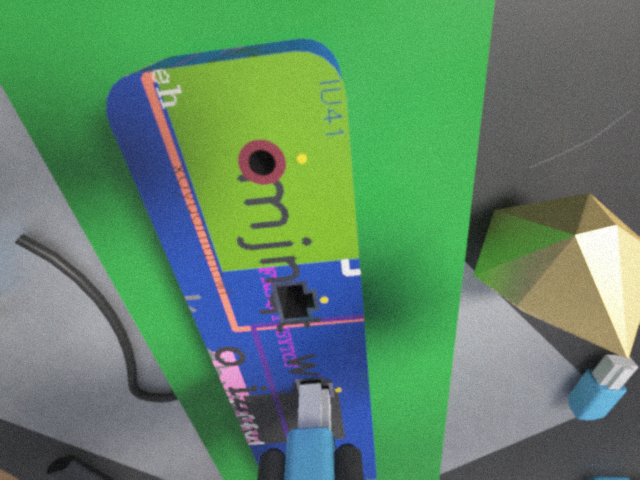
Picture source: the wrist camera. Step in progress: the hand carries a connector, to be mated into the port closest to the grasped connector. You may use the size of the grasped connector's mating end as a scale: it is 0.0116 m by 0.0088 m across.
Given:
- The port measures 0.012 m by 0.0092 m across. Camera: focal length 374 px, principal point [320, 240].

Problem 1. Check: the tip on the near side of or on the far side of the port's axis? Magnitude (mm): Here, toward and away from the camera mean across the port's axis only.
Near side, 0.2 mm
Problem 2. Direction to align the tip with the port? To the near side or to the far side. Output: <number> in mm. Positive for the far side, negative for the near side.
0.2
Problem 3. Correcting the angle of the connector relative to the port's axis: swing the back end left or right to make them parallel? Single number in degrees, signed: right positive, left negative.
0
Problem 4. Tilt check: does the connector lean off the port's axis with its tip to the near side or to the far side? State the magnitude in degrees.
0°
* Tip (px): [312, 394]
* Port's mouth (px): [312, 391]
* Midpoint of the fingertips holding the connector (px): [311, 453]
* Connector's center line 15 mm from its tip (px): [311, 440]
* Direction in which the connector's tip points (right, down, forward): [0.00, -0.56, 0.83]
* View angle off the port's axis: 56°
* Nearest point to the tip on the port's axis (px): [312, 394]
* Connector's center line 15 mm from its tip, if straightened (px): [311, 440]
